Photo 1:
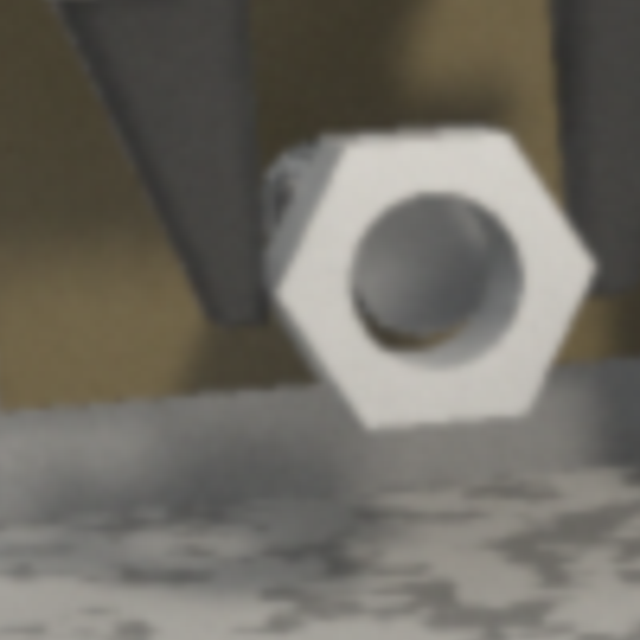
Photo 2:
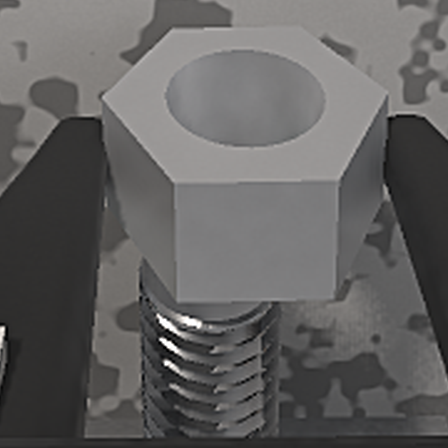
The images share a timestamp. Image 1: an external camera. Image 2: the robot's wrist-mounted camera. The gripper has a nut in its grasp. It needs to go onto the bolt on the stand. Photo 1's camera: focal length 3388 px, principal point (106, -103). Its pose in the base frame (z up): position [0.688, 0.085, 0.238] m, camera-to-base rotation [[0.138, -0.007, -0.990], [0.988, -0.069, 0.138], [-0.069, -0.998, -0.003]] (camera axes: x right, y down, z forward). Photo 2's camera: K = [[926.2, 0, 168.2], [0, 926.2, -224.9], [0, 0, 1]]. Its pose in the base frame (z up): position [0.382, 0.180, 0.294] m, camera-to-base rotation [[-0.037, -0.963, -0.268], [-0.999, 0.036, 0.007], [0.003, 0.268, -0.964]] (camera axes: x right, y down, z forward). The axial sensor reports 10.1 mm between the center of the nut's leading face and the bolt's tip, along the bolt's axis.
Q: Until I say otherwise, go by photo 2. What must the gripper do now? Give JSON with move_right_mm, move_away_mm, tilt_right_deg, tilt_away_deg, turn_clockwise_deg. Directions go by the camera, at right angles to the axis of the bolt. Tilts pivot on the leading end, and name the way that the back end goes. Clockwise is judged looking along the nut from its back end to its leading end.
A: {"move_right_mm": -4.7, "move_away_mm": -0.2, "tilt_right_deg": 0, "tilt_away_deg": 1, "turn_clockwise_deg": 0}
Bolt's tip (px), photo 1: (427, 256)
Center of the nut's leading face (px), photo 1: (406, 267)
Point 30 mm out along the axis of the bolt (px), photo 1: (481, 283)
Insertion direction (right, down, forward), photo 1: [-0.11, 0.00, 0.99]
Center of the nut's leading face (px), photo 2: (244, 204)
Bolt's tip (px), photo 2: (209, 265)
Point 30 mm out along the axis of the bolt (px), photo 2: (209, 73)
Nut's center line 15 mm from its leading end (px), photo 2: (245, 108)
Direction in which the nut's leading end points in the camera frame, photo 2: [0.02, 0.96, 0.28]
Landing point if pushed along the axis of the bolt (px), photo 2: (244, 266)
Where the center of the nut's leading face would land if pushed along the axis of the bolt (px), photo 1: (389, 258)
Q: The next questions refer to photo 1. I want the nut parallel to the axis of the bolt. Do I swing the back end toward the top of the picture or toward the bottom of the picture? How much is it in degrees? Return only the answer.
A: Down, 1 deg
